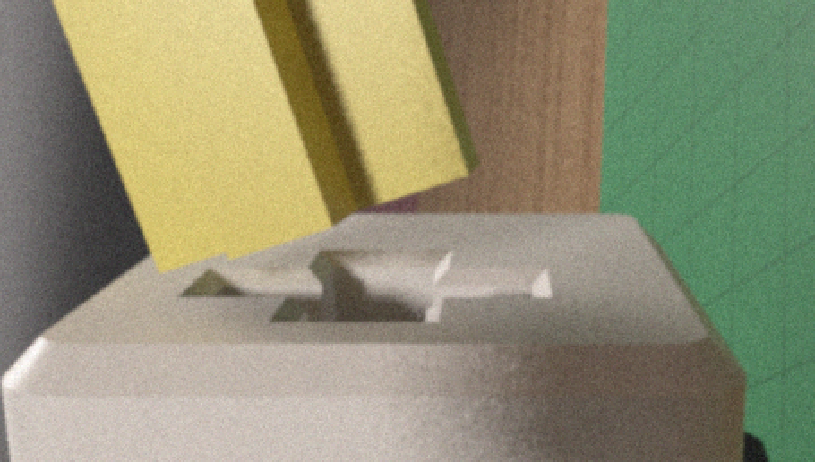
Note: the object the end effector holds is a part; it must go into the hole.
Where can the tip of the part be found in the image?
[322, 218]
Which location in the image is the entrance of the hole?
[371, 281]
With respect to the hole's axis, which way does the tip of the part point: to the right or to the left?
Right
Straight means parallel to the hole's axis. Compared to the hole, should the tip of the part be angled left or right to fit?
Left.
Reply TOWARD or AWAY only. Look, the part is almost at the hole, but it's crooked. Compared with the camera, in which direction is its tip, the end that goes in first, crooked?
TOWARD
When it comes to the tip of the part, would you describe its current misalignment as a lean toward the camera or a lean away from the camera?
Toward
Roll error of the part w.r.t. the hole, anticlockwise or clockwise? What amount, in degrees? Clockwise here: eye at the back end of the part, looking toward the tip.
Clockwise, 5.7°
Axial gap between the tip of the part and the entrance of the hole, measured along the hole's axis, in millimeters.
4.6 mm
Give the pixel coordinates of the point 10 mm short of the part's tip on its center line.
[259, 42]
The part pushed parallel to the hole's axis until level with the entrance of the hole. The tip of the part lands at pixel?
[325, 299]
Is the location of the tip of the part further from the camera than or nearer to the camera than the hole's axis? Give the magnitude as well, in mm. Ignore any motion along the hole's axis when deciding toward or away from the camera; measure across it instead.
Nearer, 4.8 mm
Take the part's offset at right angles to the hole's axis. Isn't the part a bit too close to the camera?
Yes
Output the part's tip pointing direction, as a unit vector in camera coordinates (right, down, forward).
[0.31, 0.92, 0.25]
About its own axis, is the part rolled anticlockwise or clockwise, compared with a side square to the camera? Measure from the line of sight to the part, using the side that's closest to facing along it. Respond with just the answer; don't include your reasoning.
Clockwise
